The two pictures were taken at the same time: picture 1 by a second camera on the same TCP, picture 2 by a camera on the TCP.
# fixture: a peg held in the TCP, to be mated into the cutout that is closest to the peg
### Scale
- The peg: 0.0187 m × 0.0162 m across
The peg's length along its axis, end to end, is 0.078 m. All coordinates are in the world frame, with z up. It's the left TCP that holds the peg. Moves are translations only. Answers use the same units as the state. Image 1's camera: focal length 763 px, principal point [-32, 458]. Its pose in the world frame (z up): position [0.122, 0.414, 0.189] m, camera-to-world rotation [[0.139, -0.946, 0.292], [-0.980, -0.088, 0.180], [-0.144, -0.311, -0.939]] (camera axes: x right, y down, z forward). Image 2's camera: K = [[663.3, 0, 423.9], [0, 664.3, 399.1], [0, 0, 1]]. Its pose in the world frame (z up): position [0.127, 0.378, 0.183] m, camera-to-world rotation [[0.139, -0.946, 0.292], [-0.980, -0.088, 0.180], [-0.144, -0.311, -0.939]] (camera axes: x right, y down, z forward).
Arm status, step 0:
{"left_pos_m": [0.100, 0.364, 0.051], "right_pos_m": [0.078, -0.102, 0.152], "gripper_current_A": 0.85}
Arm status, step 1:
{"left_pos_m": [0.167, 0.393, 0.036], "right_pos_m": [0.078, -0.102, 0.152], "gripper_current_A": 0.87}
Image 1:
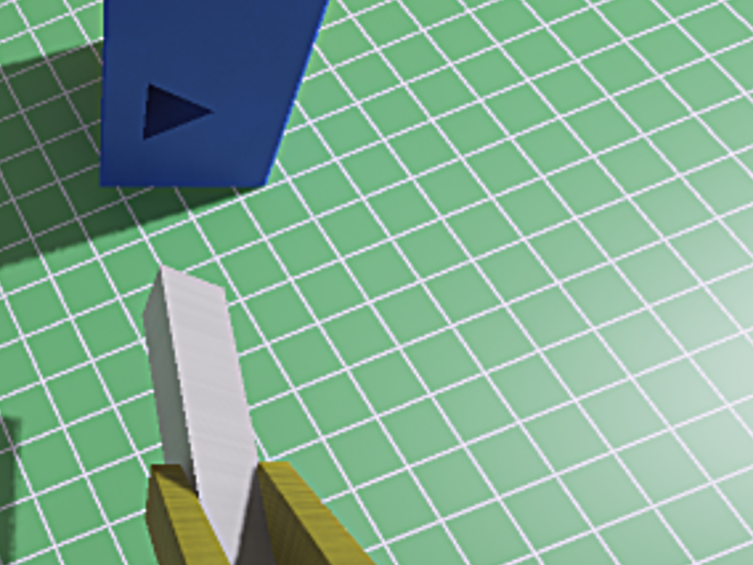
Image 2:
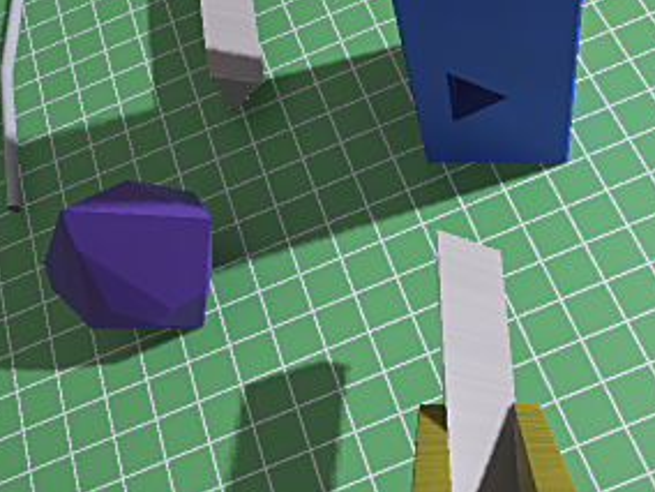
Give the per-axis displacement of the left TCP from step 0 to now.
[0.067, 0.029, -0.015]
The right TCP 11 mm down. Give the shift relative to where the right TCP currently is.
[0.000, 0.000, -0.011]
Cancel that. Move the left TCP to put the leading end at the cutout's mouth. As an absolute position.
[0.220, 0.397, 0.030]
